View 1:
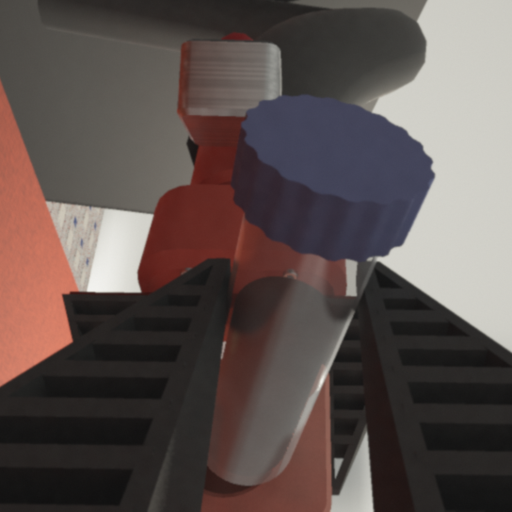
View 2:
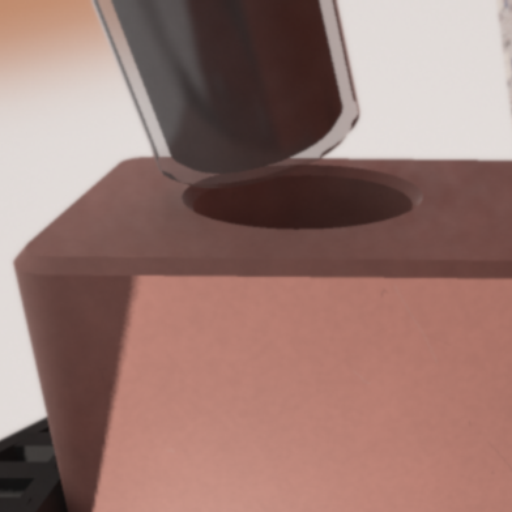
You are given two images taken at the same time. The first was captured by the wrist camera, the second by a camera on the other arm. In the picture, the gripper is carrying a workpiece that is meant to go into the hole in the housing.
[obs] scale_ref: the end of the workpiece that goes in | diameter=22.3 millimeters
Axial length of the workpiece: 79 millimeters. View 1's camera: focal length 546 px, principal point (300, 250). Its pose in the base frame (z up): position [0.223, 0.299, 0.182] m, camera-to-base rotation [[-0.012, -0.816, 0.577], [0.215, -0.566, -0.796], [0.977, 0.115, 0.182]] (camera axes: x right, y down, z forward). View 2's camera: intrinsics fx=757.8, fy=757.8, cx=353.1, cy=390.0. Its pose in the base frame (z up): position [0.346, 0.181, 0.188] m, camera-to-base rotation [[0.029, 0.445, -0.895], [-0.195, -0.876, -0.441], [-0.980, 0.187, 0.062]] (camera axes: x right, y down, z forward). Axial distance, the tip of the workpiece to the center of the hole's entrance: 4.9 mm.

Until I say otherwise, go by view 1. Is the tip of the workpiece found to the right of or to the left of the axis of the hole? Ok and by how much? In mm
Right, 4 mm

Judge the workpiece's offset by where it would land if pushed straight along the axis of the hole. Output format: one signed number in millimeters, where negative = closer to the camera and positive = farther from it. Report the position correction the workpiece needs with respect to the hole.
3

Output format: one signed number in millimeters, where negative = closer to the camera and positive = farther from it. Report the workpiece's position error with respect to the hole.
-3

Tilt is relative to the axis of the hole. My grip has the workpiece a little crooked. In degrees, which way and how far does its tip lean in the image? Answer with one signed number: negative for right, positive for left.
15°

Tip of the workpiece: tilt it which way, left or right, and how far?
15° to the right

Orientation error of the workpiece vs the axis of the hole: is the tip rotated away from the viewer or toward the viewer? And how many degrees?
Toward, 7°
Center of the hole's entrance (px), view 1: (228, 440)
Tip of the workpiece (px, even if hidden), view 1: (245, 440)
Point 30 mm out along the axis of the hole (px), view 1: (214, 386)
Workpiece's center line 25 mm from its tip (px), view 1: (266, 375)
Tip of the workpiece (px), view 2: (260, 142)
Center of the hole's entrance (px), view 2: (303, 192)
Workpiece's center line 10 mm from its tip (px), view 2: (231, 46)
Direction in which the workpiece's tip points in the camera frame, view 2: [0.21, 0.74, 0.64]
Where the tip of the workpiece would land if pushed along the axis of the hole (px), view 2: (262, 188)
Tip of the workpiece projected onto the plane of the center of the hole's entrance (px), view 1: (247, 447)

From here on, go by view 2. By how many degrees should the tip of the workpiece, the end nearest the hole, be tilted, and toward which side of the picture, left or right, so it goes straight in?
14° to the left

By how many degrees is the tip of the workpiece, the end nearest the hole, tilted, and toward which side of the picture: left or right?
14° to the right

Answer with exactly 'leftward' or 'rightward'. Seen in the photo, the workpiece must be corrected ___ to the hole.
rightward

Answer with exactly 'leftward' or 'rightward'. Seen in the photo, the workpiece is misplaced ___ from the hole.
leftward

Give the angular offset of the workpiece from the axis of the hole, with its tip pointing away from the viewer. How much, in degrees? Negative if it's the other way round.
10

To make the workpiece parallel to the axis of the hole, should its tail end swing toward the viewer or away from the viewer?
Away
